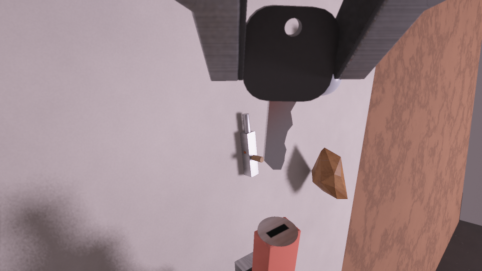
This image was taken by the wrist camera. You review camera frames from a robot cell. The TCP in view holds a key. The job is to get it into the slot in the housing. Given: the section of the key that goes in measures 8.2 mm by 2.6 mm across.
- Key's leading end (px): [276, 167]
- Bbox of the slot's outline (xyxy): [265, 223, 289, 238]
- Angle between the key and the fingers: 41 deg
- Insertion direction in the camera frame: [-0.02, 0.89, 0.46]
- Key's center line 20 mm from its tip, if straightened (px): [281, 104]
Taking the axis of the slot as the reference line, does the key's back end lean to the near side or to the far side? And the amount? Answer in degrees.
1 deg to the far side
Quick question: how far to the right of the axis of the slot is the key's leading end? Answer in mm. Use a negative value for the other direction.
-2
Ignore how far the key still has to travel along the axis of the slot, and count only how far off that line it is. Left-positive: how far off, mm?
2 mm
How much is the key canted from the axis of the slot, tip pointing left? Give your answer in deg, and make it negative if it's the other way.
1
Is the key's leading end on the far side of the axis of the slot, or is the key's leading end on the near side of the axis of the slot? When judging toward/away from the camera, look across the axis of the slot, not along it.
Near side
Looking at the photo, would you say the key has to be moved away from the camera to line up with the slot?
Yes
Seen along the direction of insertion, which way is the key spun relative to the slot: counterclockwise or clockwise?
It's spun clockwise.
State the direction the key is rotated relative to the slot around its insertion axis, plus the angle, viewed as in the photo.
clockwise, 31°
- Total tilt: 1 deg
